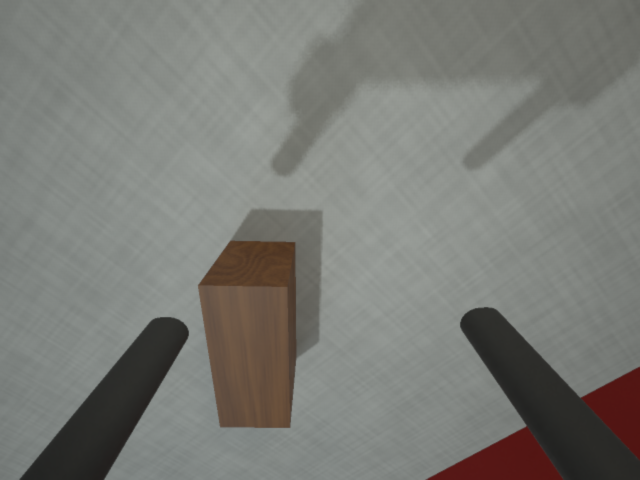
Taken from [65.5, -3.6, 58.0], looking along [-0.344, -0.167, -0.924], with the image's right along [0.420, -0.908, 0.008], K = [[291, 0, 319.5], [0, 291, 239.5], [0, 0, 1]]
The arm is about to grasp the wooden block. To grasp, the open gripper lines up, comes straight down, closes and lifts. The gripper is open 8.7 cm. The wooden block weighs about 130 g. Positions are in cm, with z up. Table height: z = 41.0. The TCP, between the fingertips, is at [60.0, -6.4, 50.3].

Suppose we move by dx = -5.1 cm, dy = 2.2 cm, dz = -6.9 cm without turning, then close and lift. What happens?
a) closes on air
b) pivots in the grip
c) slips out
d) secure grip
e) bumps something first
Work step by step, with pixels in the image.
Open fingertips: [177, 301] and [324, 297]
Their height above the table: 2.4 cm
Way in: clear.
The fingers overlap it by 3.0 cm from their tips.
Width at the pads: 4.1 cm
Once gripped, the pads press on it head-on.
Weight: about 130 g
Center of mass: [259, 331], 2.1 cm horizontally from the middle of where it's gripped
The pads can hold that.
Answer: d
